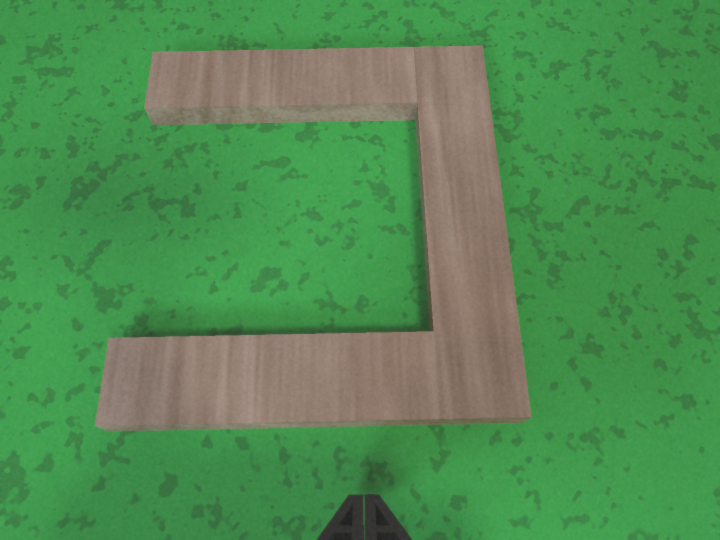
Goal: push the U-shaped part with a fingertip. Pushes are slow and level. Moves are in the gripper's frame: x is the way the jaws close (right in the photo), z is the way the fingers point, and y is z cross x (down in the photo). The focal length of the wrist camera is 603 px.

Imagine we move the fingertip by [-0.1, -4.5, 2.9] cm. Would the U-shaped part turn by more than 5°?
No
